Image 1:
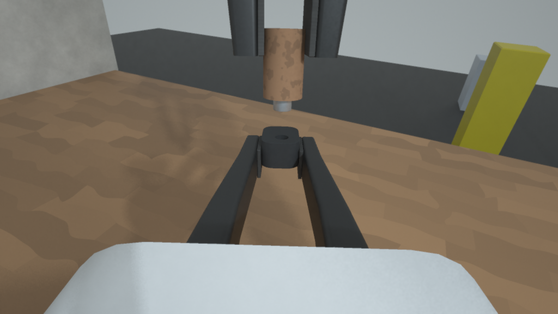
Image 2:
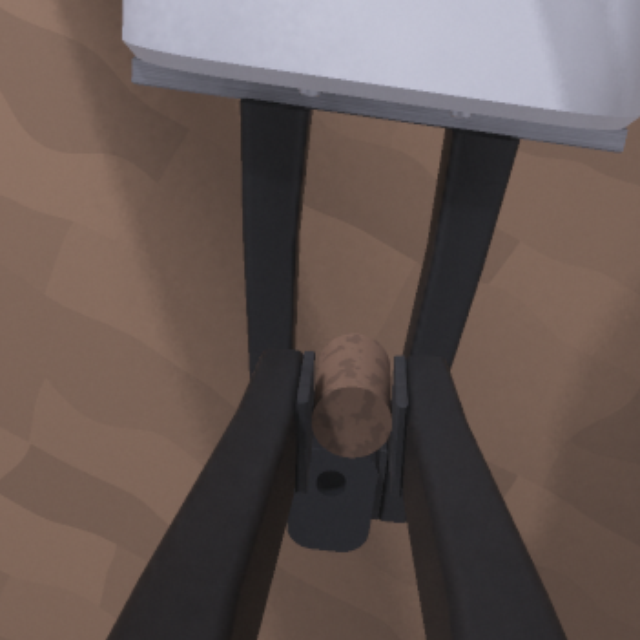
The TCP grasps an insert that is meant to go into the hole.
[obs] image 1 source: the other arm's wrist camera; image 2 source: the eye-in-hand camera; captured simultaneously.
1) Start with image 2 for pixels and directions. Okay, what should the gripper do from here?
Move the insert 3.8 mm left and 51.5 mm away from the camera. Then guide it straight in.
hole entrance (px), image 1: [281, 137]
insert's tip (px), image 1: [282, 109]
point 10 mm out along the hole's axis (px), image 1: [282, 121]
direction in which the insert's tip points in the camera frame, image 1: [-0.03, 0.92, 0.39]
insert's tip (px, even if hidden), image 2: [354, 357]
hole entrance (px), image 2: [331, 483]
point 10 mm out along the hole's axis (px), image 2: [329, 503]
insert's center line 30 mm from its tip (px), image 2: [351, 422]
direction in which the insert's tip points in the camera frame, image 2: [0.00, -0.49, 0.87]
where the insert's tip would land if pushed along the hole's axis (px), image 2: [356, 306]
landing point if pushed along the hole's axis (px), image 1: [280, 175]

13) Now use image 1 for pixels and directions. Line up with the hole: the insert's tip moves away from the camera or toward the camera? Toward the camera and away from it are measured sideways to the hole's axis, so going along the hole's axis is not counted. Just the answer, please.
away
